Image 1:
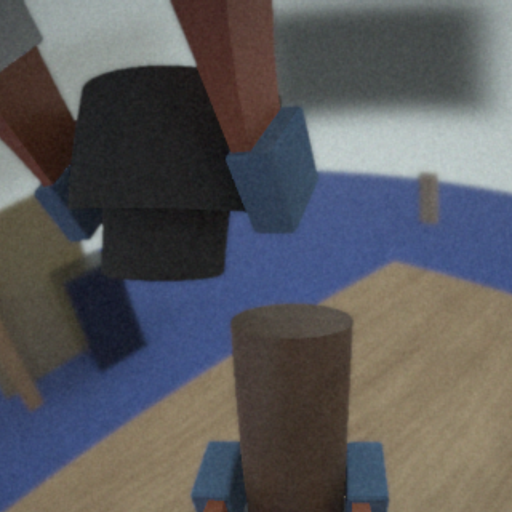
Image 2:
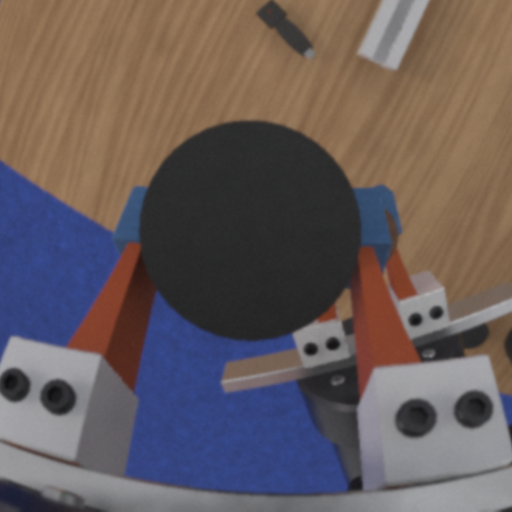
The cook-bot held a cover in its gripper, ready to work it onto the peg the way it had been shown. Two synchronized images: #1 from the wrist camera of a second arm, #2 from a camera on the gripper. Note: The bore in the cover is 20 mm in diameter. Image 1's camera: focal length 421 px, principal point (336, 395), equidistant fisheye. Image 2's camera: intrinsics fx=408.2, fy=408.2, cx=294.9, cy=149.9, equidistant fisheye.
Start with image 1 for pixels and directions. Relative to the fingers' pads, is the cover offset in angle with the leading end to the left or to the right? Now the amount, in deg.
left, 5°
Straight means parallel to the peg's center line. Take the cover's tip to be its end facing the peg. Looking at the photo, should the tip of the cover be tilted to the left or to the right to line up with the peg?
To the right.
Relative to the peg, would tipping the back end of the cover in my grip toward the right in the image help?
No
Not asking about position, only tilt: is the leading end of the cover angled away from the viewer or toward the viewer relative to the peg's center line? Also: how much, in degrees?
toward, 1°
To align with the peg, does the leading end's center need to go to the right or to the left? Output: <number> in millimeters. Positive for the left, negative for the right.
-22
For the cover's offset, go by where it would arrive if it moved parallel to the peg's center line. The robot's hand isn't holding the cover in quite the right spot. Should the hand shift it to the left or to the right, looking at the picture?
It should shift it to the right.
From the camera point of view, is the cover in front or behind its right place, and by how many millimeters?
Behind, 18 mm
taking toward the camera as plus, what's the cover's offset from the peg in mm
-18 mm
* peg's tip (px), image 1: (291, 318)
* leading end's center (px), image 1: (162, 271)
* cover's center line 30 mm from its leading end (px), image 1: (178, 113)
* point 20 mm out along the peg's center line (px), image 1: (292, 187)
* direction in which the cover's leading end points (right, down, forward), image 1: [-0.14, 0.91, 0.40]
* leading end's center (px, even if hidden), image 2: (252, 223)
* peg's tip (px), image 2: (362, 237)
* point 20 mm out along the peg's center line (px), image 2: (378, 252)
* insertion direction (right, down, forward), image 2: [0.00, 0.05, 1.00]
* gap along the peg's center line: 6 mm
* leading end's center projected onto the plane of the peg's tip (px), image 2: (254, 220)
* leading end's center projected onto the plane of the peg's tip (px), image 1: (165, 300)
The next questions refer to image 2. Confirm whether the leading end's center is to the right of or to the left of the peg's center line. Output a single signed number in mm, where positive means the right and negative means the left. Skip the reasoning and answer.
-28
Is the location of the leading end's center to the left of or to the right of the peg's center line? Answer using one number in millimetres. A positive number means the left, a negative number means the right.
28
